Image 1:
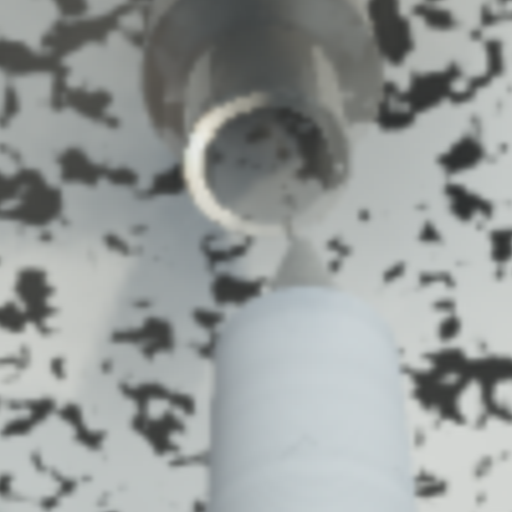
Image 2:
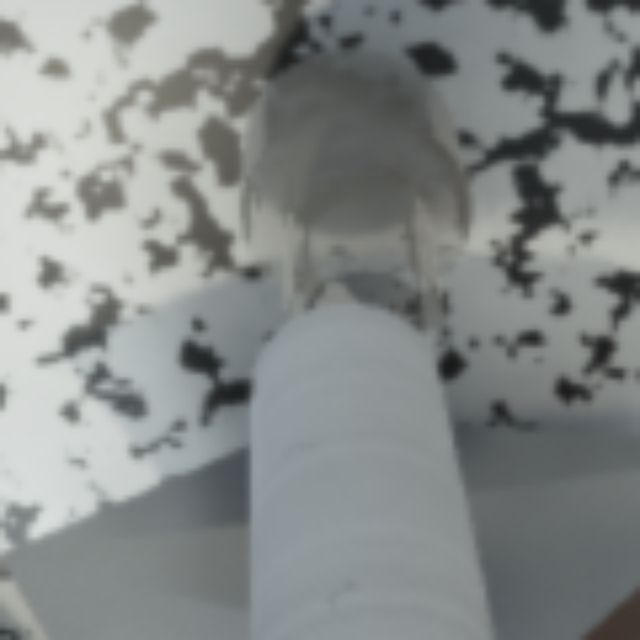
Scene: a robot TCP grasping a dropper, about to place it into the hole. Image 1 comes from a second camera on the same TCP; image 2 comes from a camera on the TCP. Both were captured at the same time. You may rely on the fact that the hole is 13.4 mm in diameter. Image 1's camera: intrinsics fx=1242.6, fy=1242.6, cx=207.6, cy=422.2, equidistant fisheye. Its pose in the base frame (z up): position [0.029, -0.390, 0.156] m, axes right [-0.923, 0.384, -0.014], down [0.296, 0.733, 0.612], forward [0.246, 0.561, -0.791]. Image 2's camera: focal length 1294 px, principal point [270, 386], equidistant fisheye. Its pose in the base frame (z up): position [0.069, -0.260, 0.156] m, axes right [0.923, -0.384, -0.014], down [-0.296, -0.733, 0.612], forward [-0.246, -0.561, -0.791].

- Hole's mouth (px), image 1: [267, 165]
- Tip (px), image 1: [301, 246]
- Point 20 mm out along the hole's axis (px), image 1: [273, 264]
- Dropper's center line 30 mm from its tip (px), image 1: [309, 454]
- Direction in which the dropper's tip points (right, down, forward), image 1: [0.03, -0.69, 0.73]
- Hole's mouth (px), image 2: [365, 322]
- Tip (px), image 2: [335, 292]
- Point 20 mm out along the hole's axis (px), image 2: [374, 442]
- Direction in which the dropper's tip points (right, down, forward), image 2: [-0.01, -0.53, 0.85]
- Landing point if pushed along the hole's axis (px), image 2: [334, 268]
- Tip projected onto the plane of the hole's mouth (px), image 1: [299, 225]
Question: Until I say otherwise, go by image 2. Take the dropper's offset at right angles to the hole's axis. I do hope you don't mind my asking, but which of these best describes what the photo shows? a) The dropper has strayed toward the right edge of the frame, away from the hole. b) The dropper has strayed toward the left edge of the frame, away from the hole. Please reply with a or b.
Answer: b
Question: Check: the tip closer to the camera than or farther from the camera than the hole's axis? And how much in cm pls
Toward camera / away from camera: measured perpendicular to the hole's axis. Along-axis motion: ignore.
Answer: Closer, 0.72 cm
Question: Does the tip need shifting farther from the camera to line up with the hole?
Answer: Yes
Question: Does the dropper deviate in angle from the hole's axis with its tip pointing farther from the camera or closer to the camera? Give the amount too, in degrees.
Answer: Farther, 5 deg
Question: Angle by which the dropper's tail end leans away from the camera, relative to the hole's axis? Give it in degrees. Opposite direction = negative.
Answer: -5
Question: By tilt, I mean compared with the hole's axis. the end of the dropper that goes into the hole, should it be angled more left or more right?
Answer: right
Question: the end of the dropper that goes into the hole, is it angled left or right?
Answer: left
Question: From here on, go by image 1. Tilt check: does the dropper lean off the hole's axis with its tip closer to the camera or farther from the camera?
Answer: Closer
